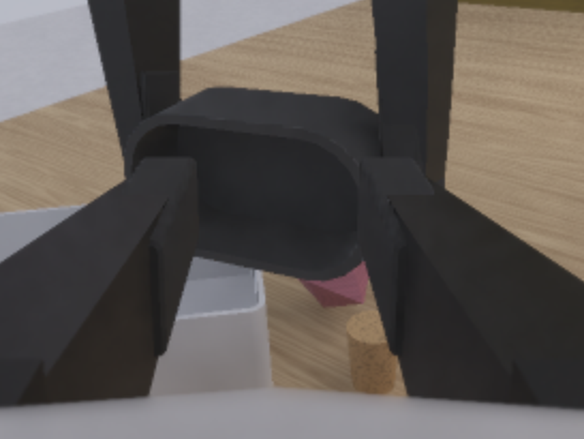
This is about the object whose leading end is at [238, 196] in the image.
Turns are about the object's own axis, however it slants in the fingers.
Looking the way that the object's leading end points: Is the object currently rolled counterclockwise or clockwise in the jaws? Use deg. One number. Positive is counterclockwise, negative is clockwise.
10
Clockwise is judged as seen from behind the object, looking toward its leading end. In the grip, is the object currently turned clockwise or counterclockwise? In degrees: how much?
Counterclockwise, 10°
